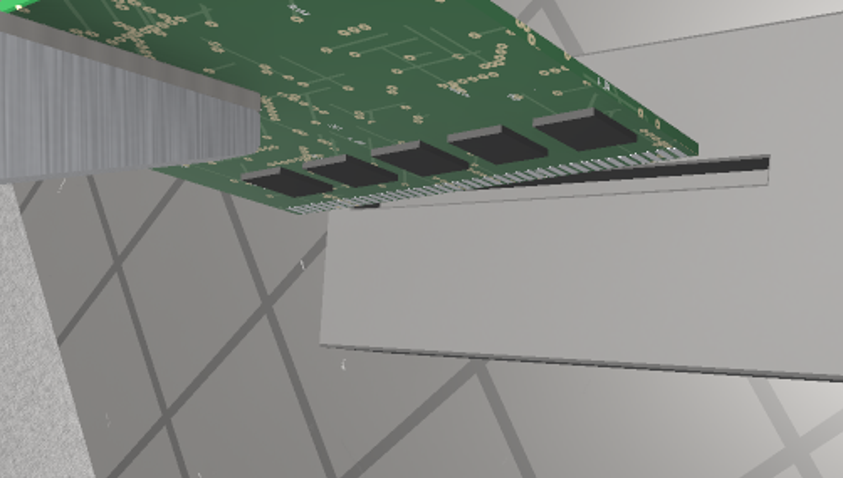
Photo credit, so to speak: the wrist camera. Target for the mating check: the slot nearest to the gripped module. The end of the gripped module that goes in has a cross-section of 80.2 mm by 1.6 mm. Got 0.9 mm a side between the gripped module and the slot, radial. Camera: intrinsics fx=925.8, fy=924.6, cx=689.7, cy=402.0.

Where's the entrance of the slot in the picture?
(527,186)
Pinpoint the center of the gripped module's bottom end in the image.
(472,184)
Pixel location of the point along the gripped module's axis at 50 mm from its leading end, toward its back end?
(153,50)
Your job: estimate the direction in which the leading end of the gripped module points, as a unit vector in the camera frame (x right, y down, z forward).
[0.49, 0.09, 0.87]
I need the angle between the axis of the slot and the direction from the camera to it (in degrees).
44.3°
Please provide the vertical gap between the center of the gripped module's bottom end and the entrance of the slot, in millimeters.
2.3 mm
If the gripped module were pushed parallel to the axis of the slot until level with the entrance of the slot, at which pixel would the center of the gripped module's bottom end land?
(482,187)
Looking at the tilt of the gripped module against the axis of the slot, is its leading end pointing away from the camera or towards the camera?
Away
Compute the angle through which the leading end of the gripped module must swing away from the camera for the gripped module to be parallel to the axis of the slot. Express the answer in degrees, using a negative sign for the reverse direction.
-1.7
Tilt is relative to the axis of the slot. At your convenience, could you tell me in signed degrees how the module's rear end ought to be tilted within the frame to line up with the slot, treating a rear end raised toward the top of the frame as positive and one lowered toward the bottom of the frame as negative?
-4.1°
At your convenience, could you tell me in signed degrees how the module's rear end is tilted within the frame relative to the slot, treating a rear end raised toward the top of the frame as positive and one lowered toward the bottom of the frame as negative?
+4.1°
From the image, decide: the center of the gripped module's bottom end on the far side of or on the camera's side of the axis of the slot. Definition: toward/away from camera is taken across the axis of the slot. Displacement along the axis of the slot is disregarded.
Far side
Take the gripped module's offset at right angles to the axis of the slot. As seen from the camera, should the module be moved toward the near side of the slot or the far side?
near
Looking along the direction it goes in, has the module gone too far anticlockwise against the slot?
Yes
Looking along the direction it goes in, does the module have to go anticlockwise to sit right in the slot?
No
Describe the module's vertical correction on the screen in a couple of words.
Move it up
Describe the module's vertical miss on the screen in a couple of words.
Too far down
